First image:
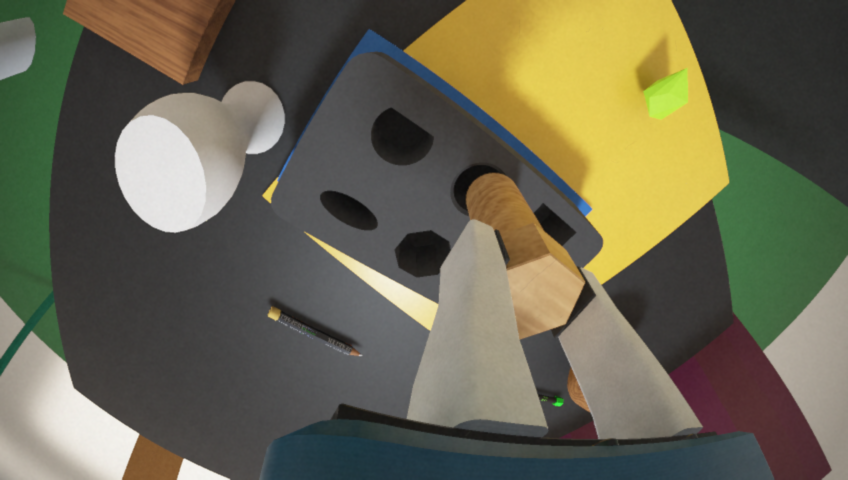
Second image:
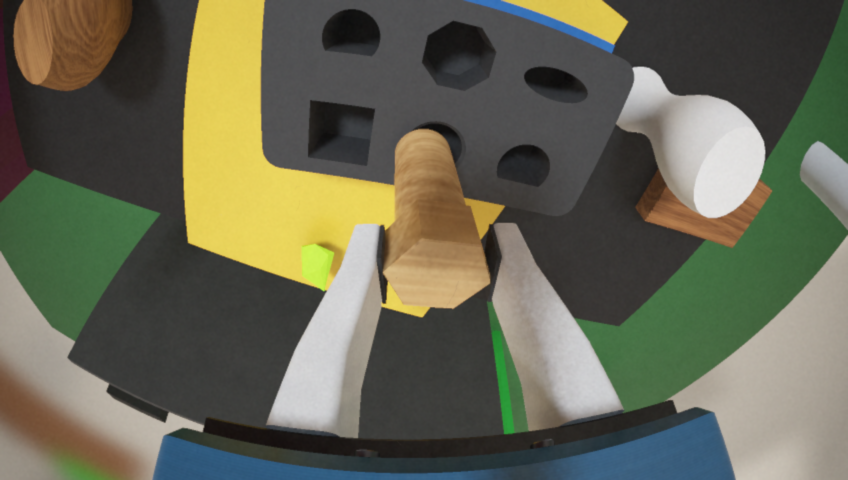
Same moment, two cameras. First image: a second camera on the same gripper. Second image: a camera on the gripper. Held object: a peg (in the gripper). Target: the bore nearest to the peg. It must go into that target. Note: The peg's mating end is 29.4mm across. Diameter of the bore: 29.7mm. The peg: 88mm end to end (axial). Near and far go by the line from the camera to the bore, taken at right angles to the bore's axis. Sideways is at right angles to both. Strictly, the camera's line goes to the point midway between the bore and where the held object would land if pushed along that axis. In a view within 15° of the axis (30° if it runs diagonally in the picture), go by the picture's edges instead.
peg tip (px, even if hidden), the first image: [492, 197]
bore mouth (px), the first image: [480, 191]
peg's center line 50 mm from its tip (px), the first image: [510, 243]
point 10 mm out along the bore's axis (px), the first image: [483, 199]
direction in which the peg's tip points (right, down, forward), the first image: [0.02, -0.50, 0.87]
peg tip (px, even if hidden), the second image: [422, 152]
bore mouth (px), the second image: [435, 149]
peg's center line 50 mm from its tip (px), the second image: [430, 208]
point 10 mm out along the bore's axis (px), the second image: [435, 158]
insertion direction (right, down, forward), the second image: [0.00, -0.66, 0.75]
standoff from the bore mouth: 3 mm
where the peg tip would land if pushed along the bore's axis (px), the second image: [422, 150]
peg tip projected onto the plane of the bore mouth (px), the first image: [491, 195]
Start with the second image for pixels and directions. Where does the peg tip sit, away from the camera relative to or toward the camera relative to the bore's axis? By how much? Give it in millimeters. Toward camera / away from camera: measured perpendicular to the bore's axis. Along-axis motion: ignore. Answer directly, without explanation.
0 mm
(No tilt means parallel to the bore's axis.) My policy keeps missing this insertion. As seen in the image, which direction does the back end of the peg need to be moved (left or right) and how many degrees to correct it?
Left, 4 degrees
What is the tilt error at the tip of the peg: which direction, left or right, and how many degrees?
Left, 4°
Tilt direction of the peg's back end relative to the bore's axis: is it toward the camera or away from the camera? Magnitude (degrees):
away, 1°
